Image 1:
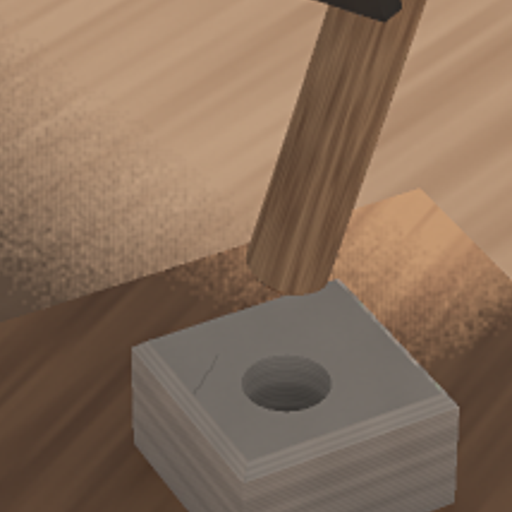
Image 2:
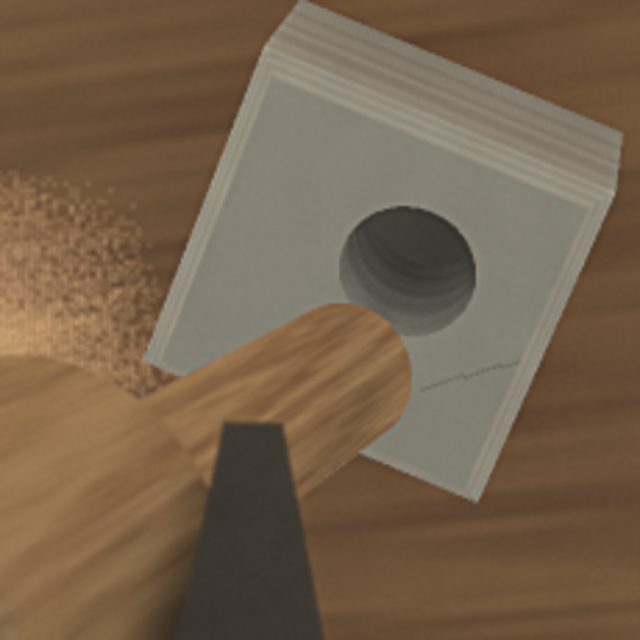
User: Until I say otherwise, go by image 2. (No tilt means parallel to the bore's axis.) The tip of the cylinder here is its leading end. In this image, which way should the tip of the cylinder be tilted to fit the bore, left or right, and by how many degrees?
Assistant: Left, 13.0 degrees
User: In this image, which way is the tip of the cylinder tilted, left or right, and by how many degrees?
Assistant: Right, 13.0 degrees
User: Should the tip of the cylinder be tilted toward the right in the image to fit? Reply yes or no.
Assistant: no
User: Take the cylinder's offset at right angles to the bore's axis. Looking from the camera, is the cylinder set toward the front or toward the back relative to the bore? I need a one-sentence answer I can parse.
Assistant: It is set toward the back.
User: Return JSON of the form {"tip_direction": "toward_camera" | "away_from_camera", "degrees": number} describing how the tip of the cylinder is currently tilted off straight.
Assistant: {"tip_direction": "away_from_camera", "degrees": 7.5}
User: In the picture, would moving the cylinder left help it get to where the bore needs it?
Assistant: No
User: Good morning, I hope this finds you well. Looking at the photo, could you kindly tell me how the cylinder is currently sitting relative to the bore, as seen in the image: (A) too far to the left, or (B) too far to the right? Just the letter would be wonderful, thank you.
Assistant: A
